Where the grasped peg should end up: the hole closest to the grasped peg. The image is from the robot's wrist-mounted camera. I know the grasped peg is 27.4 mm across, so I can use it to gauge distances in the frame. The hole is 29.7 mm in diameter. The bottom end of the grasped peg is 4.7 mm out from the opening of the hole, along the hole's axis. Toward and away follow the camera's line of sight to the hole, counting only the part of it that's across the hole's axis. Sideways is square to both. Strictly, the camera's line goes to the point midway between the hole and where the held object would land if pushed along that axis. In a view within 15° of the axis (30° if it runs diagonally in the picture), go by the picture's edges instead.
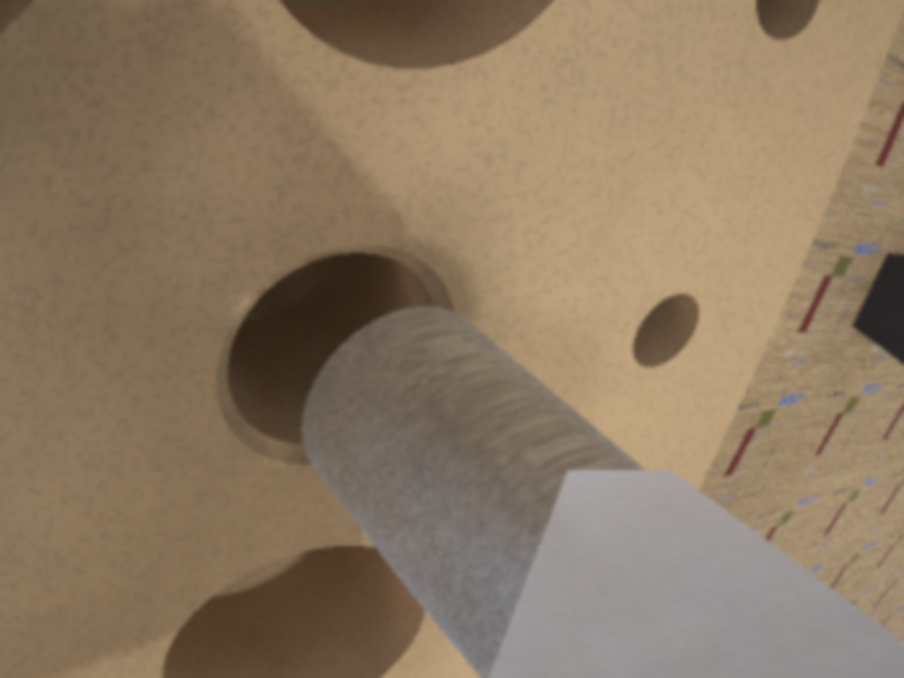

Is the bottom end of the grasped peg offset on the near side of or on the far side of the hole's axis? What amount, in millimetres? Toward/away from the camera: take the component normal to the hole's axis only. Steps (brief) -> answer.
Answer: Tip at (390, 393), hole at (341, 362)
Gap along the axis ≈ 4.7 mm
Pushed straight in, it lands at (375, 373)
Its miss has a component of 29.5 px to the far side
Scale that way ≈ 5.61 px/mm
Offset = 29.5 / 5.61 = 5.3 mm
Answer: far side, 5.3 mm
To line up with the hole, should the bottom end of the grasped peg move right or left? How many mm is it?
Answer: left, 2.8 mm
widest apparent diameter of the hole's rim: 227 px
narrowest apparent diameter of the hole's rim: 172 px
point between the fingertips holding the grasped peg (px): (600, 588)
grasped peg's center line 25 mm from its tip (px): (503, 510)
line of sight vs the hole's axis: 41°
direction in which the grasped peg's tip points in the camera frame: [-0.58, -0.54, 0.61]
